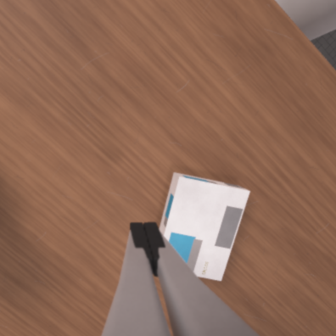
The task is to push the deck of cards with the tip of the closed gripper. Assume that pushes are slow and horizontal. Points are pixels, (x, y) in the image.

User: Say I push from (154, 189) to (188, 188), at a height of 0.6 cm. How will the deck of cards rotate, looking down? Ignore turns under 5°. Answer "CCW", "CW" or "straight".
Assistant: CW
